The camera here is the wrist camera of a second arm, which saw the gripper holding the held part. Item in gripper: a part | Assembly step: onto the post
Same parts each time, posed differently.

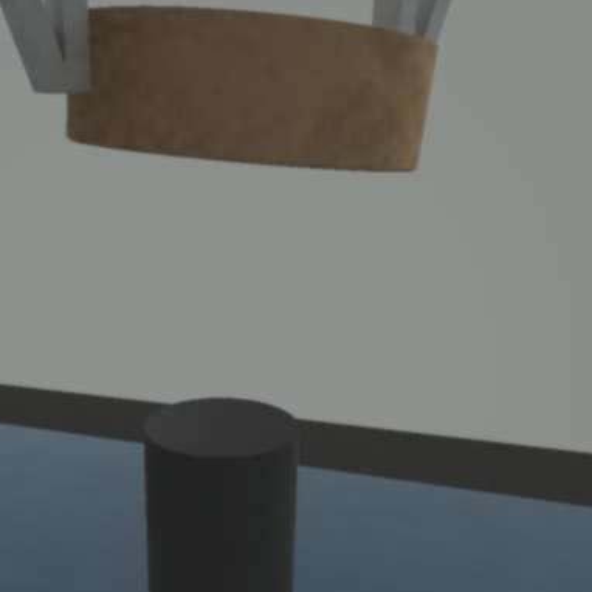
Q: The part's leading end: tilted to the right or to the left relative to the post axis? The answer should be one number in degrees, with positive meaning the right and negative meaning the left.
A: -4.8

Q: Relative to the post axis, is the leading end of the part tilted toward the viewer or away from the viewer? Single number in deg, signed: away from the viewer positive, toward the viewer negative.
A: 1.7
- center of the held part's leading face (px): (241, 152)

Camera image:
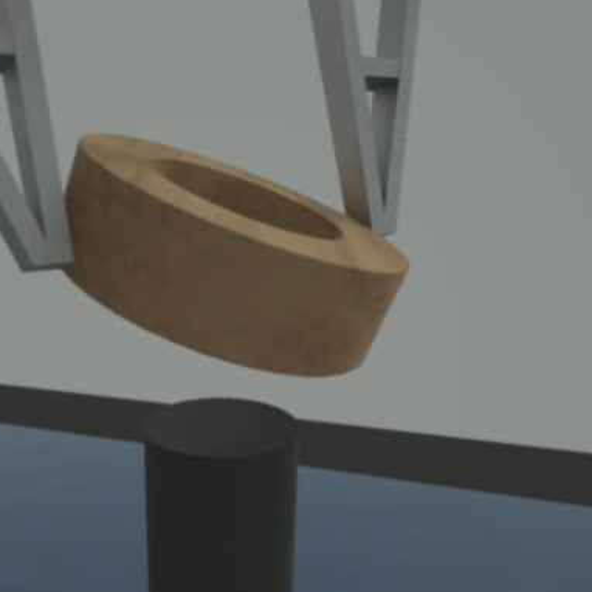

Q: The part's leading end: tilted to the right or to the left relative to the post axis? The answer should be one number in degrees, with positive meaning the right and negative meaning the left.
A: -19.9

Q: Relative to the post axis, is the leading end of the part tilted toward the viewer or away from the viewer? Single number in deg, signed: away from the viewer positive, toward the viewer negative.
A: 6.5
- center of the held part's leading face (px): (212, 293)

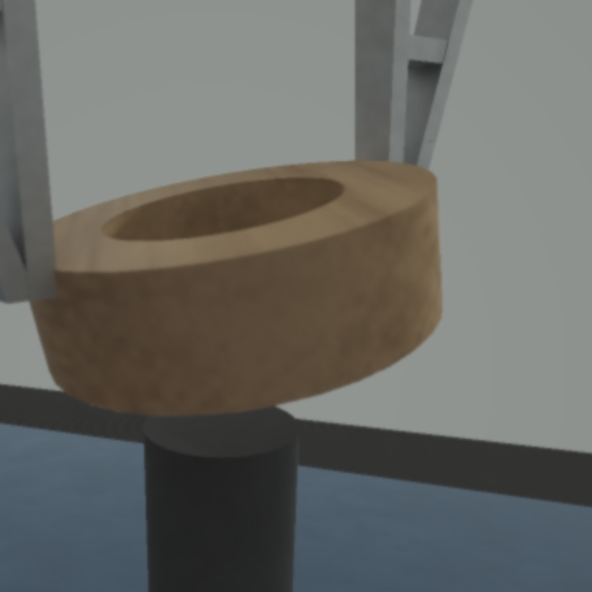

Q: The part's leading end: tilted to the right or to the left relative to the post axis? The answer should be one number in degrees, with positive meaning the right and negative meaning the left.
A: 9.6

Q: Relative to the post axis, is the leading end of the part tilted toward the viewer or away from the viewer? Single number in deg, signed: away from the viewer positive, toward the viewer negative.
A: 6.1
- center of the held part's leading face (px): (240, 324)

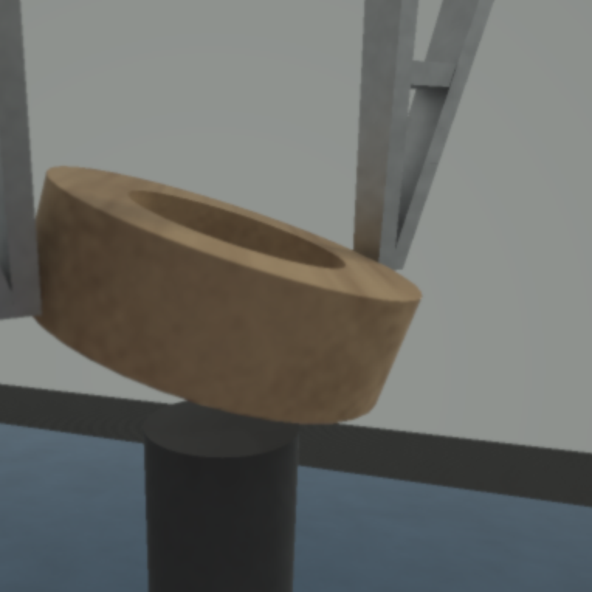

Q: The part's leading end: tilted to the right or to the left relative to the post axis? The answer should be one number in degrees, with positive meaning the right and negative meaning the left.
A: -17.6

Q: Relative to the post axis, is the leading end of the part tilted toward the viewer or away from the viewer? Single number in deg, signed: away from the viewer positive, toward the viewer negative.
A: 1.9
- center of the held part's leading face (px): (202, 335)

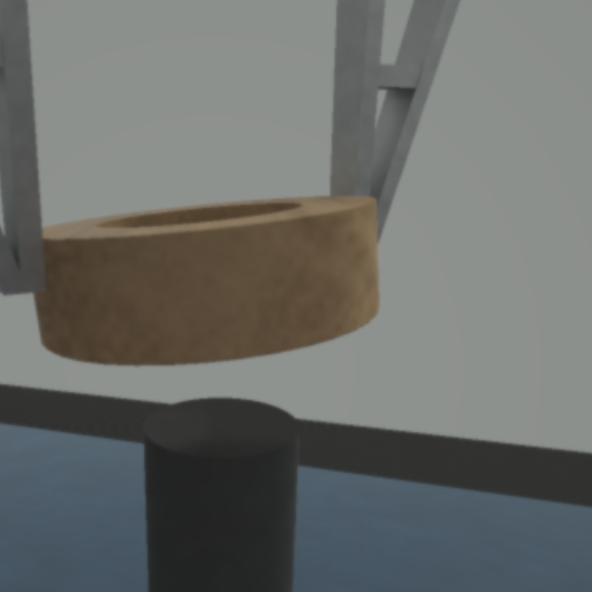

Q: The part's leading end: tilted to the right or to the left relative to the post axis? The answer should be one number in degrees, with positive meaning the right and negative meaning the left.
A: 5.6

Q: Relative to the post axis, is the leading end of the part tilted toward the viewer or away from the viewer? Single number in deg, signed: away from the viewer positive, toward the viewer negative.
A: -1.6
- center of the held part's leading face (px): (209, 318)

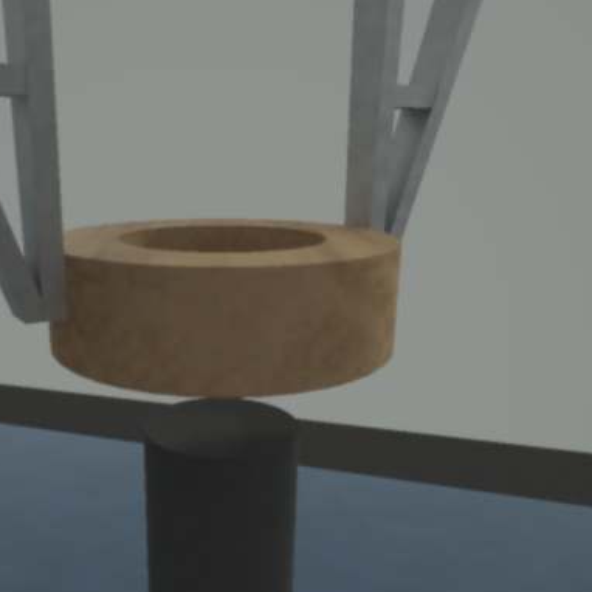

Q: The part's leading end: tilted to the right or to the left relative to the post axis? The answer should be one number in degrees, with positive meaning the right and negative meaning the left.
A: 0.0

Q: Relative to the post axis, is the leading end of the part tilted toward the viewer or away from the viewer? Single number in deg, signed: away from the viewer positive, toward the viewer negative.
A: 0.0
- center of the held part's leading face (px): (221, 341)

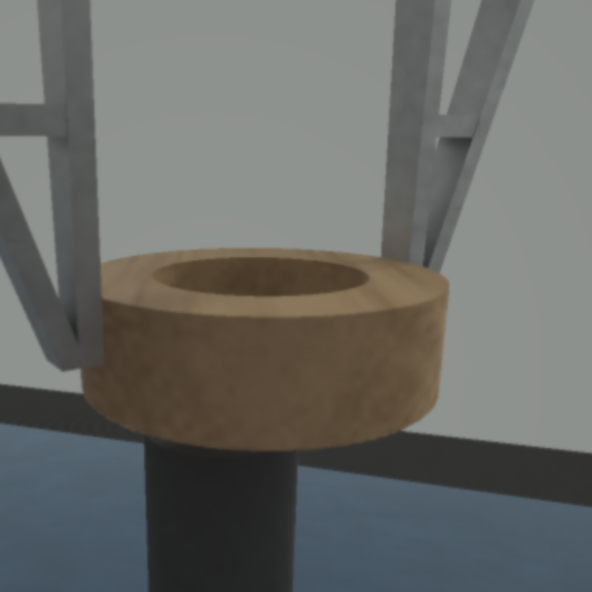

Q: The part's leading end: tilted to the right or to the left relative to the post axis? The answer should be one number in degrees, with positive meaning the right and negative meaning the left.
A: 0.0

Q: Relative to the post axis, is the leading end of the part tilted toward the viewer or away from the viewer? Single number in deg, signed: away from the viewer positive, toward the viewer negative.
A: 0.0
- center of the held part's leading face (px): (257, 380)

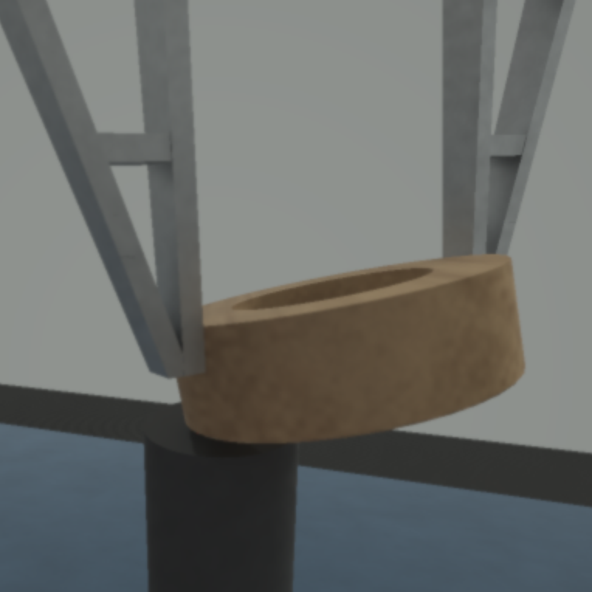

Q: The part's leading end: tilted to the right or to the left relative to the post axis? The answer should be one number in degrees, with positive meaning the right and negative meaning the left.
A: 12.3

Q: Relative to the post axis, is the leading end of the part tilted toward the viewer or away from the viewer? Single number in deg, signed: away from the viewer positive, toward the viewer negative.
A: -6.6
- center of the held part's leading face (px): (346, 388)
